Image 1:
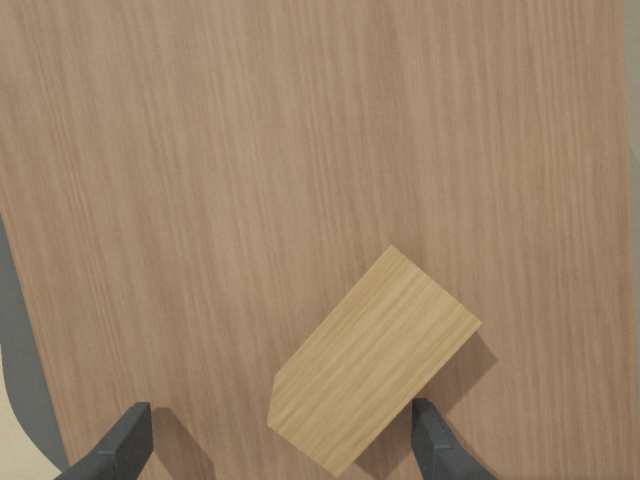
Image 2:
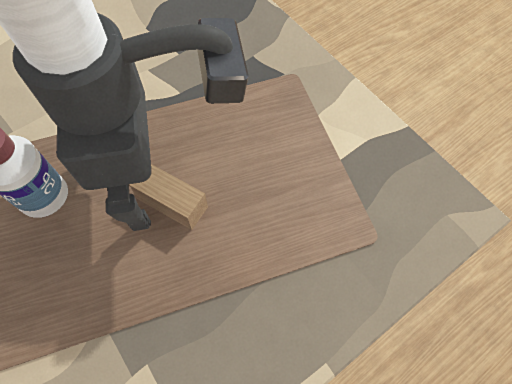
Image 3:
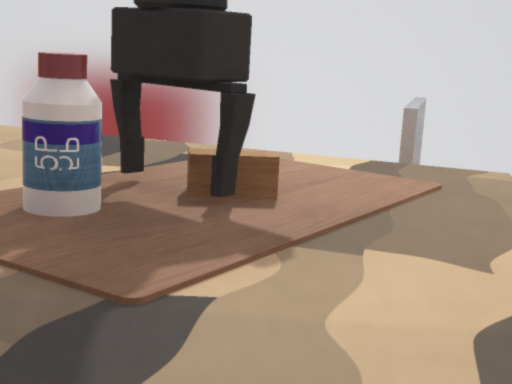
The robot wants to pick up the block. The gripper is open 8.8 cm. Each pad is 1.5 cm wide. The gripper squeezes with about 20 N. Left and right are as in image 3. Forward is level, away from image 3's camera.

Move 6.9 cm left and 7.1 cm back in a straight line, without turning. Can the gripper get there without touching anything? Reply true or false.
false
